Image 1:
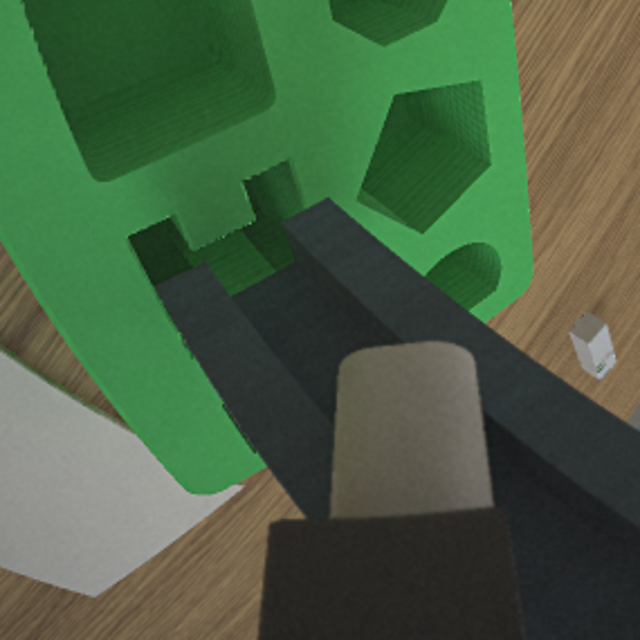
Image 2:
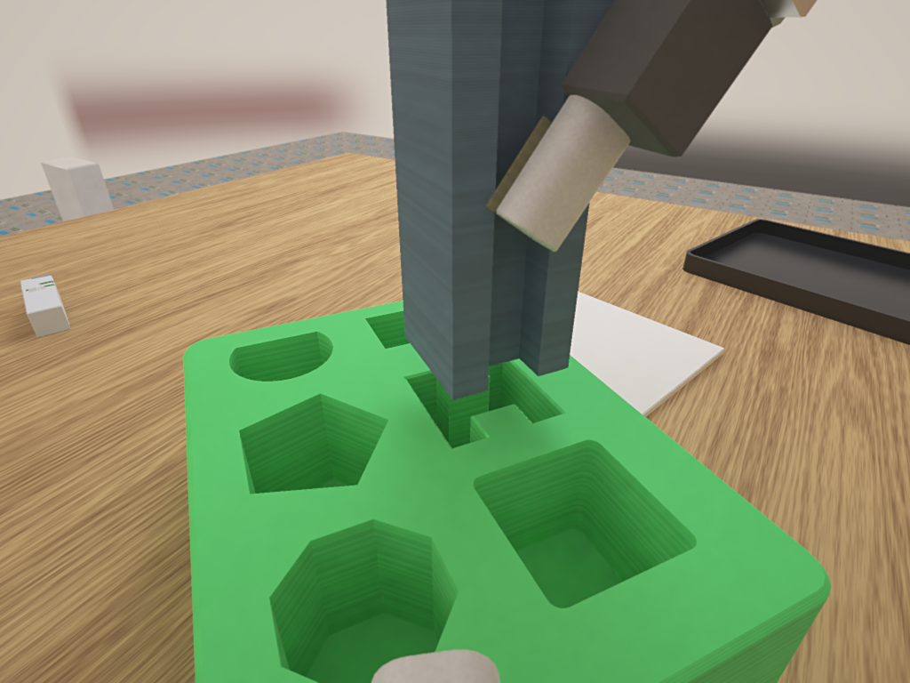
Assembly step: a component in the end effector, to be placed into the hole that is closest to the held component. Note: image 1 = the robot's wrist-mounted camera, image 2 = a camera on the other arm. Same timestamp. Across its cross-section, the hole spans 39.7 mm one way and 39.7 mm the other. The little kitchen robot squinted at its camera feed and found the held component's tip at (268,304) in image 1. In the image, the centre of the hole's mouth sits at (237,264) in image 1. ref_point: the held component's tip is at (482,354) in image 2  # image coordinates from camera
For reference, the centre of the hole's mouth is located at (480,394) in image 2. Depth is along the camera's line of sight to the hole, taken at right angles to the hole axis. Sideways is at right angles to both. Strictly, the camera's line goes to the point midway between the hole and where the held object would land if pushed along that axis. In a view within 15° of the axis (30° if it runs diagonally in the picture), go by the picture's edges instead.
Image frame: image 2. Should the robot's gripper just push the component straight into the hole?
Yes. It's lined up and straight, so push it straight in.
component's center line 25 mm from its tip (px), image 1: (331,377)
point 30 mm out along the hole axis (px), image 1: (301,343)
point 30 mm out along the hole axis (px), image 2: (483,316)
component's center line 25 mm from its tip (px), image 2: (484,284)
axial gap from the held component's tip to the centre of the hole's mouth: 16 mm
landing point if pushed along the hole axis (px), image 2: (481,394)
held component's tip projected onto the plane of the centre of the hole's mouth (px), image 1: (237,264)
